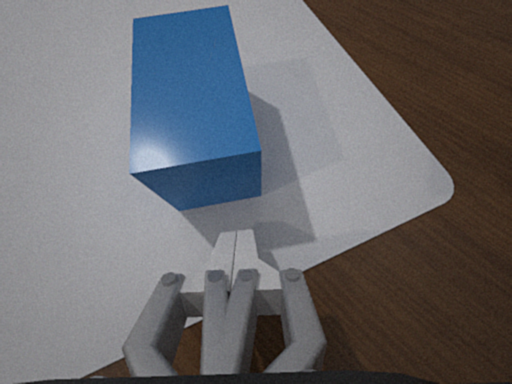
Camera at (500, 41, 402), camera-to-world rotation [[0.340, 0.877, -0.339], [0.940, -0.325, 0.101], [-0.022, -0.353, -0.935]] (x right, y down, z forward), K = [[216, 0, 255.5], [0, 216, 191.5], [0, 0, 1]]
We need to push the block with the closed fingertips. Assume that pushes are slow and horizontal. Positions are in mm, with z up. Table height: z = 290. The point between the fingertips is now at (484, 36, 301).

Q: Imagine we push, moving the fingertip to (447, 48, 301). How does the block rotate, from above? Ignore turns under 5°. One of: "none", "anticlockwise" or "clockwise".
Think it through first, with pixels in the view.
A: The push goes from (238, 241) to (237, 166).
In the view, it goes mostly up.
The center of mass is at (202, 114). Projected to the push's height, it's at (207, 130).
The push's line passes right of the center of mass.
Pushing up, right of the center of mass, turns it counterclockwise.
Answer: anticlockwise

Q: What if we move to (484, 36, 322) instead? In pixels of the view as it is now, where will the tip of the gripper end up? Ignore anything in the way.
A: (232, 233)
